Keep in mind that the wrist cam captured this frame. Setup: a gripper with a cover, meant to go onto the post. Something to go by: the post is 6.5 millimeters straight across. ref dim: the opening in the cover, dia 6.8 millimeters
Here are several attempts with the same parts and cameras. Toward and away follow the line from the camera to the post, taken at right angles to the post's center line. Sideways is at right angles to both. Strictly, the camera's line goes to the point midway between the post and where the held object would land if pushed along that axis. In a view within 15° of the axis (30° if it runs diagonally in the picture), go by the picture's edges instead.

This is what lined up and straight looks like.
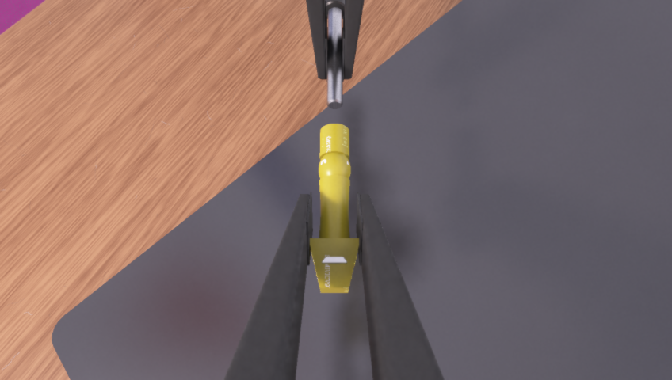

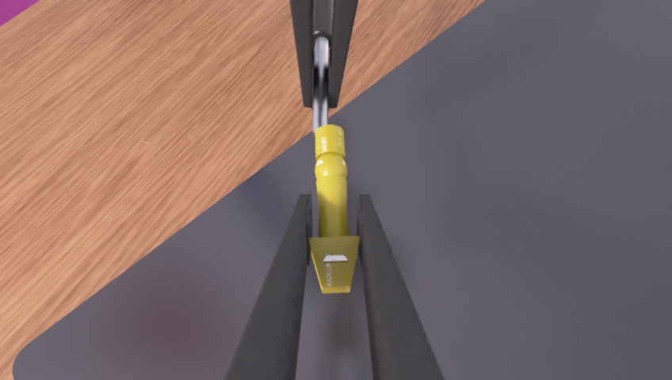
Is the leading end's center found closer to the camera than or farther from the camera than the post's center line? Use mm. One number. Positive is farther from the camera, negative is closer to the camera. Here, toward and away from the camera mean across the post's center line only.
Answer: -3.4
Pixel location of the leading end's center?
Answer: [329, 132]
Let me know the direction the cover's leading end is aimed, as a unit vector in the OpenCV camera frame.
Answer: [-0.04, -0.90, 0.43]

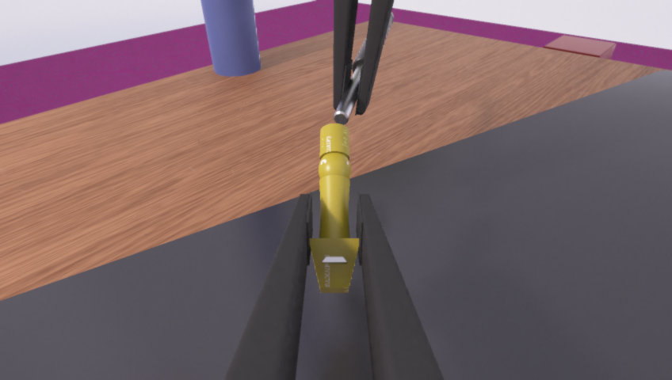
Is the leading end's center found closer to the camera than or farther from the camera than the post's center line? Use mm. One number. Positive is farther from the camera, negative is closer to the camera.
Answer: -1.2
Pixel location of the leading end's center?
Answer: [334, 130]
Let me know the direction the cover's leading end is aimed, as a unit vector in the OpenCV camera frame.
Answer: [0.00, -0.91, 0.40]

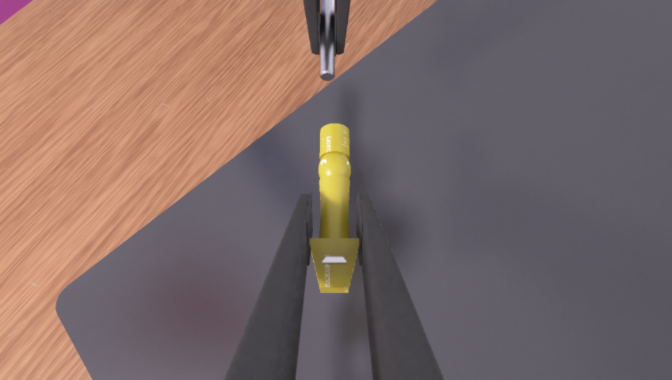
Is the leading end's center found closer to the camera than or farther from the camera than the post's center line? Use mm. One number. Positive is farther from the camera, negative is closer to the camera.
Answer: -1.4
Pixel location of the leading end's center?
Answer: [334, 130]
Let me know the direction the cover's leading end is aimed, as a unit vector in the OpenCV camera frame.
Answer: [0.00, -0.91, 0.40]

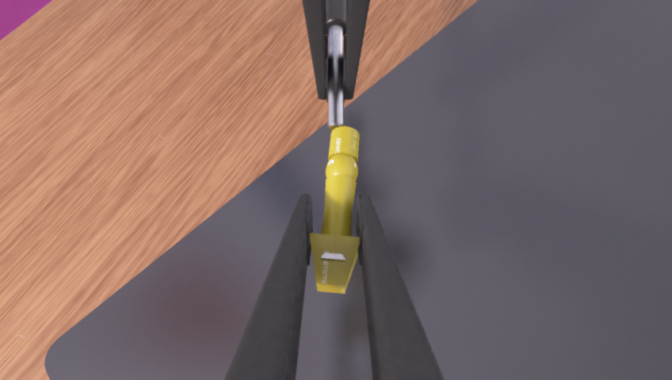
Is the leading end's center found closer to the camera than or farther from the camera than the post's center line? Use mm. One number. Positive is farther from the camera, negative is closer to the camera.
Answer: 3.2
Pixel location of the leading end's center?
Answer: [345, 134]
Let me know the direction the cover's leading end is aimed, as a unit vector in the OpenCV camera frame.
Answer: [0.09, -0.88, 0.46]

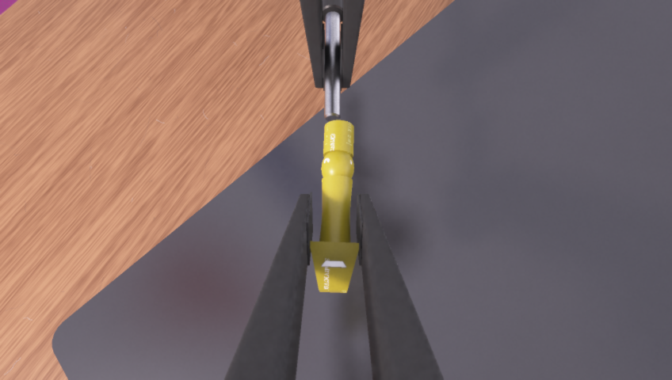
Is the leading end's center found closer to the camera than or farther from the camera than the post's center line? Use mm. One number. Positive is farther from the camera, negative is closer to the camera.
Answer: -1.7
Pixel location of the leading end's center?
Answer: [339, 126]
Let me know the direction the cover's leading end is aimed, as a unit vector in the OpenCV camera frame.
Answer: [0.04, -0.95, 0.31]

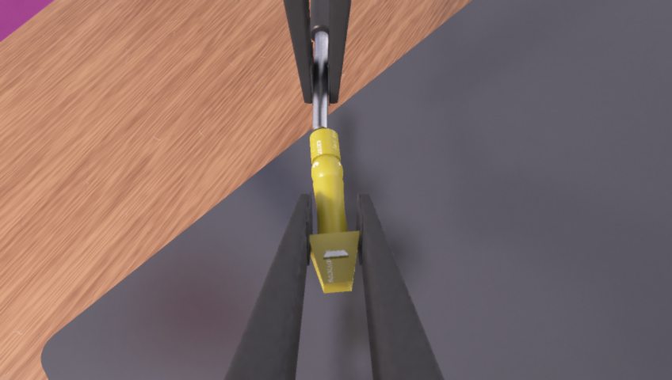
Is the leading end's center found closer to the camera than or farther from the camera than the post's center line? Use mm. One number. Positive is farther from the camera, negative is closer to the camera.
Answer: -0.8
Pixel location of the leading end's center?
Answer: [323, 137]
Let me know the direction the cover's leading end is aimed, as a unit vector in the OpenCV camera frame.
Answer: [-0.09, -0.86, 0.51]

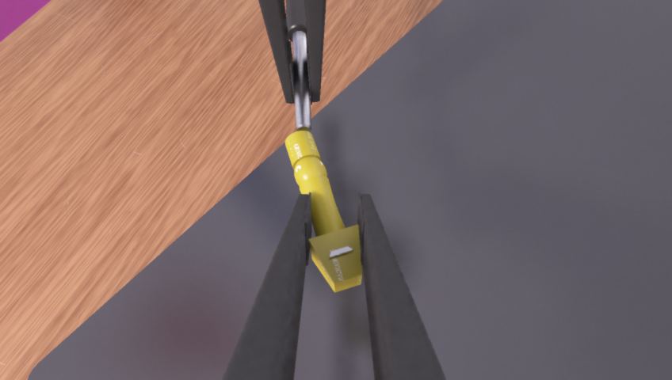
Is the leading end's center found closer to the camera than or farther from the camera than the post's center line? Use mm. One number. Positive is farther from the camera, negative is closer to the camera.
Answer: 1.6
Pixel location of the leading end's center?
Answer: [298, 139]
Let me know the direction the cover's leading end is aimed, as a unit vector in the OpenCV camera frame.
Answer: [-0.31, -0.82, 0.48]
